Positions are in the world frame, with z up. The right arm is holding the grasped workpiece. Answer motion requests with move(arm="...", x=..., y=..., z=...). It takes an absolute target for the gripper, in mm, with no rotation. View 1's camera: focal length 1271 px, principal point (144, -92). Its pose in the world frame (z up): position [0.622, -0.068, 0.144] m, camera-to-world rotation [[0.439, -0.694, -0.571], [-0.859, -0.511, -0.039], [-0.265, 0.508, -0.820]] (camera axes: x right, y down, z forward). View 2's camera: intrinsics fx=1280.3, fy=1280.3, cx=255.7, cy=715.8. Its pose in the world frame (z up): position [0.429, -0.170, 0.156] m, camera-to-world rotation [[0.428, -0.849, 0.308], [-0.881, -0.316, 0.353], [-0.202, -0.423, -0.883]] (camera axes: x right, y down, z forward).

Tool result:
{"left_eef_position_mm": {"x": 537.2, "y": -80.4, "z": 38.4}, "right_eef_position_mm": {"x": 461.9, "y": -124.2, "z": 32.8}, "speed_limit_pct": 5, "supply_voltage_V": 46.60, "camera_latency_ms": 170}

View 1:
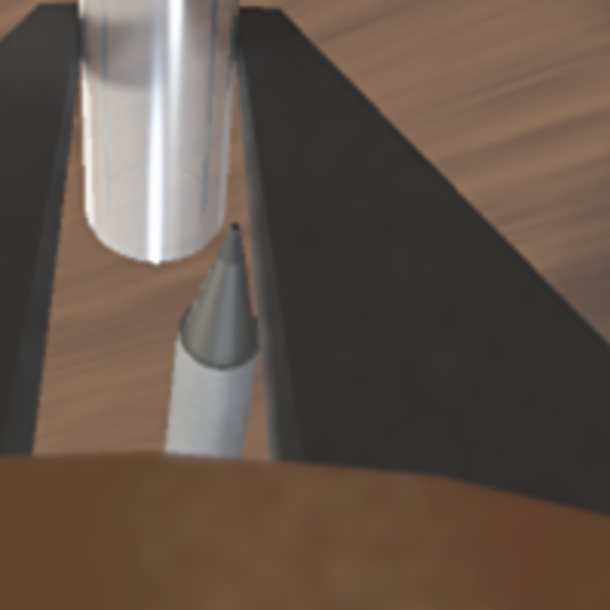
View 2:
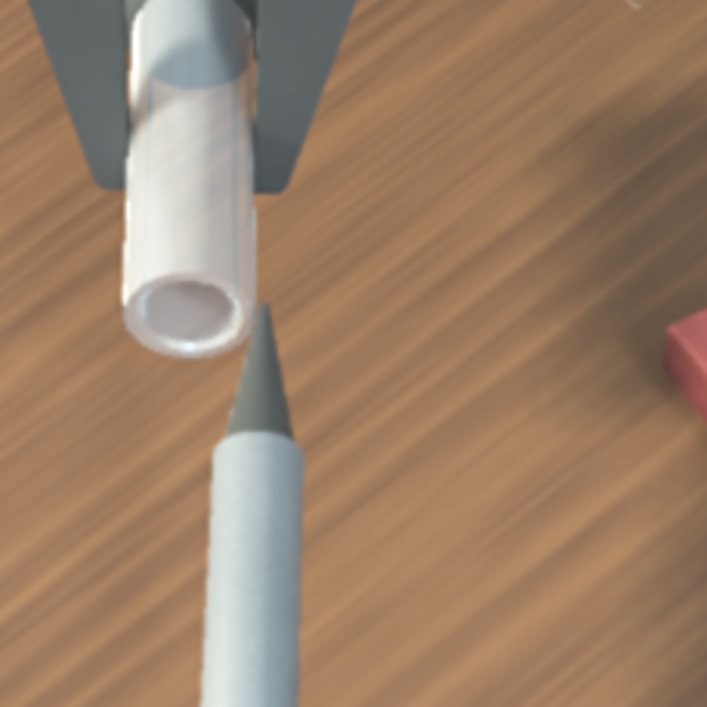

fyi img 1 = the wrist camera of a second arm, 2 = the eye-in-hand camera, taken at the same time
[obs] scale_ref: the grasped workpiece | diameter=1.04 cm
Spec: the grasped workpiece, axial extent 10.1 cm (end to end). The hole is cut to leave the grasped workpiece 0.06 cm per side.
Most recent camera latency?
170 ms
